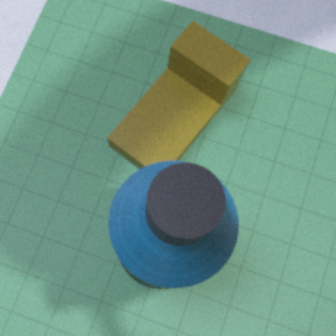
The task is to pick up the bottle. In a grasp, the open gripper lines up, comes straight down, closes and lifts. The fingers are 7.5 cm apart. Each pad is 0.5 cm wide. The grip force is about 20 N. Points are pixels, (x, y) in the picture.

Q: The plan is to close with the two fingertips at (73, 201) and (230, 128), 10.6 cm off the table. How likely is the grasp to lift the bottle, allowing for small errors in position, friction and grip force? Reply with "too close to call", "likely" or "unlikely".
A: unlikely
